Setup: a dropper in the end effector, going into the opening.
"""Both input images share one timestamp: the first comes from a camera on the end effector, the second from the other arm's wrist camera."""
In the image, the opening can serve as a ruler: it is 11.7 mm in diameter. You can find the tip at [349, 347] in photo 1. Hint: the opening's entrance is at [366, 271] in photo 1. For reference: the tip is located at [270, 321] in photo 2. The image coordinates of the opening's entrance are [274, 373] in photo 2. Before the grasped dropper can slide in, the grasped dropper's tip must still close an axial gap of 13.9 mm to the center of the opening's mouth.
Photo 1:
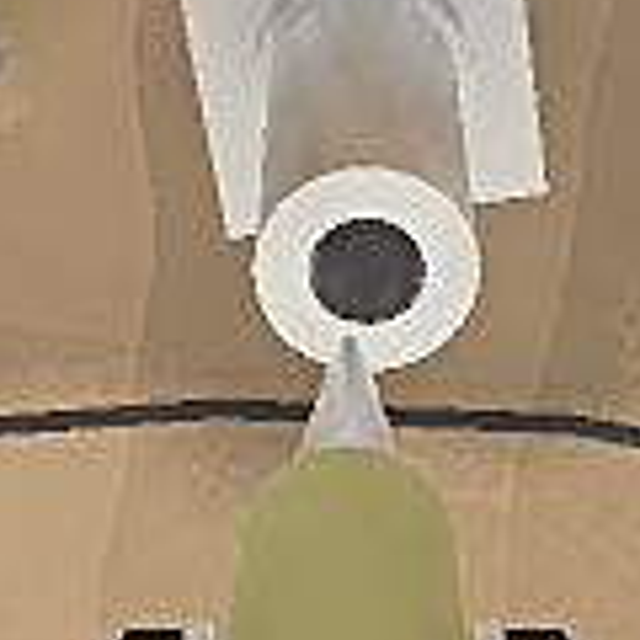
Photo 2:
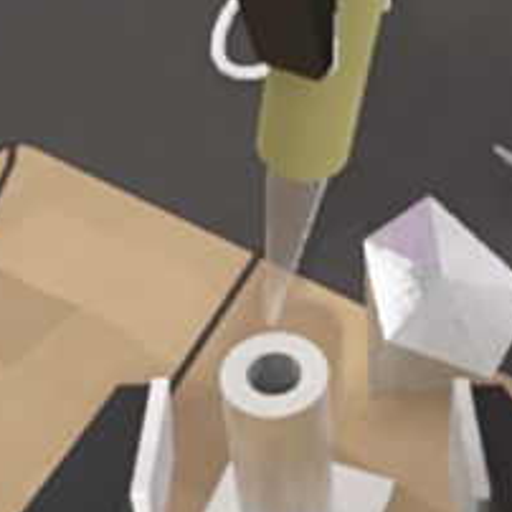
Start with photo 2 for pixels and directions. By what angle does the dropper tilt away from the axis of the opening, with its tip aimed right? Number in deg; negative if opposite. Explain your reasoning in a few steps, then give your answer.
Tip at [270, 321]
50 mm back along its center line: [303, 144]
If it were straight, that would be at [251, 124]
The difference has a component of 48.8 px right
At about 5.94 px/mm, that's 48.8 / 5.94 = 8.2 mm
Its tail end leans asin(8.2 / 50) = 9° that way, so its tip points left
So: -9

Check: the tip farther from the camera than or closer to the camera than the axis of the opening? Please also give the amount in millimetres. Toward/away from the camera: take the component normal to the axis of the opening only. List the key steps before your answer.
Photo 2: tip at [270, 321], opening at [274, 373]
Photo 1: tip at [349, 347], opening at [366, 271]
Let g be the gap along the axis, d the offset away from photo 2's camera, and s the offset to the right in photo 2
s ≈ 0.2 mm
In photo 2 it looks 10.4 mm out along the axis: 0.64 g + 0.77 d = 10.4
In photo 1 it looks -1.7 mm across the axis (right is positive): -0.84 d - 0.55 s = -1.7
Solving: g = 14.0 mm, d = 1.9 mm
So: farther, 1.9 mm

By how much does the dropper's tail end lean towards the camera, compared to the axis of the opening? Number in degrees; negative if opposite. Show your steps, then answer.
Tip at [270, 321]
50 mm back along its center line: [303, 144]
If it were straight, that would be at [251, 124]
The difference has a component of 20.0 px closer to the camera
At about 3.78 px/mm, that's 20.0 / 3.78 = 5.3 mm
Its tail end leans asin(5.3 / 50) = 6° that way, so its tip points farther from the camera
So: 6
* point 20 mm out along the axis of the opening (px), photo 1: [368, 369]
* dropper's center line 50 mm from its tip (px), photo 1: [347, 551]
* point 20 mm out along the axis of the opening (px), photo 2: [268, 307]
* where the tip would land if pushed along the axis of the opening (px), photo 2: [274, 366]
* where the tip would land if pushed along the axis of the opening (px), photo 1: [349, 280]
